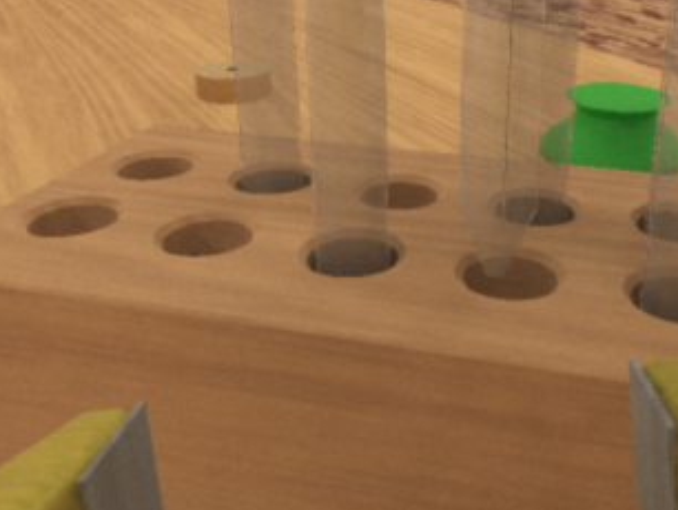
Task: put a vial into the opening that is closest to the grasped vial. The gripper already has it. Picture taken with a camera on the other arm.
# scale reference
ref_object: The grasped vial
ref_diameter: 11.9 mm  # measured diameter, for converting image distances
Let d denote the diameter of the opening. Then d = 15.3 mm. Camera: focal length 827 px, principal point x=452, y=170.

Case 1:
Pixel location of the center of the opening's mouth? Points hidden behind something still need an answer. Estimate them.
x=510, y=271
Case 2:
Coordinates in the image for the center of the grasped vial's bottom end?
x=495, y=274
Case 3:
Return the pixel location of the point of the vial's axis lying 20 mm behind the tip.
x=499, y=146
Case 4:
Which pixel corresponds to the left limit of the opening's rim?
x=462, y=269
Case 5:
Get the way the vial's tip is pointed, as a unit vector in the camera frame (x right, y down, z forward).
[-0.02, 0.99, 0.17]
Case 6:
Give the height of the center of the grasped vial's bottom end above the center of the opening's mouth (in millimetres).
1.5
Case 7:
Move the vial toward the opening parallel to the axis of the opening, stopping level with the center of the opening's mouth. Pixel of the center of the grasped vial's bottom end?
x=495, y=283
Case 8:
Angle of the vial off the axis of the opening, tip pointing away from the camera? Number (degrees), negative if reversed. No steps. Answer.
-12
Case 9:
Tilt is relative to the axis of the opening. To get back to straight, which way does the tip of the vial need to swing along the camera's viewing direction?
Away from the camera
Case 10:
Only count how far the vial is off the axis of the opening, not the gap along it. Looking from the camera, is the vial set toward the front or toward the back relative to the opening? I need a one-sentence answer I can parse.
It is set toward the front.
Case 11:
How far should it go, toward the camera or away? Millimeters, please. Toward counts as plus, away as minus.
-3.9 mm
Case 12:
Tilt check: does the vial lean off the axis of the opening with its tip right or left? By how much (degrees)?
1° right
